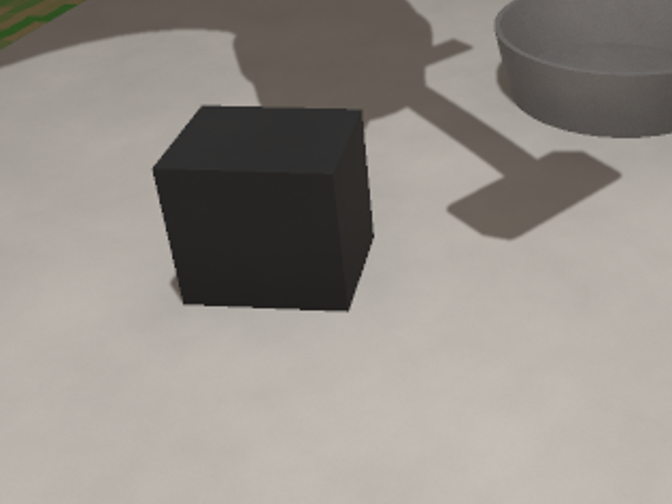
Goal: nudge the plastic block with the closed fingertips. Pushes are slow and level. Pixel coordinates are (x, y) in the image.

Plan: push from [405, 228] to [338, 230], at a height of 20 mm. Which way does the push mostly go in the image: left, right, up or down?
left

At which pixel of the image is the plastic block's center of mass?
[273, 206]

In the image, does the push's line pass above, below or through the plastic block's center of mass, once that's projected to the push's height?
Through it

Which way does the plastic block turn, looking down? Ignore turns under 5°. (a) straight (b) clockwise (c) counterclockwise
a
